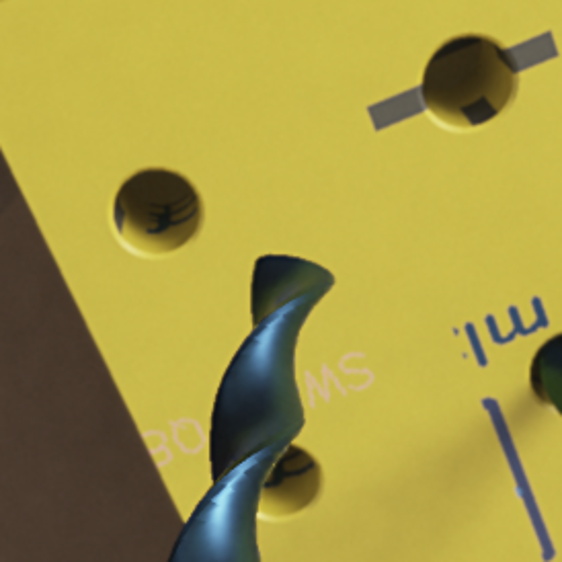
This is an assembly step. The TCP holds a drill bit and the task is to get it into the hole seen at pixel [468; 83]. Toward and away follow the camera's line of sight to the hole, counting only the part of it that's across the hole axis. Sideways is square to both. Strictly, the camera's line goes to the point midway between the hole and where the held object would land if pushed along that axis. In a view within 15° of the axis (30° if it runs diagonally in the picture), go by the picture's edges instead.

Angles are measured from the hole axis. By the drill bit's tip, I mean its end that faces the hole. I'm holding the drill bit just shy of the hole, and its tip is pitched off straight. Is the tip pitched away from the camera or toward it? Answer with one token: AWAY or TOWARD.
TOWARD

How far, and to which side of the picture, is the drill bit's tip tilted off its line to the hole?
18° to the right

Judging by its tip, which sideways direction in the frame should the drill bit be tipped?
Left

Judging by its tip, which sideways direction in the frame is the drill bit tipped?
Right

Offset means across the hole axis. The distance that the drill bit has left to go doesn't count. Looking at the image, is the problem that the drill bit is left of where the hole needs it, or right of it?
It's left of it.

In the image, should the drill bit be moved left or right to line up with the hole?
Right

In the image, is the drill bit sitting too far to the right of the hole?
No
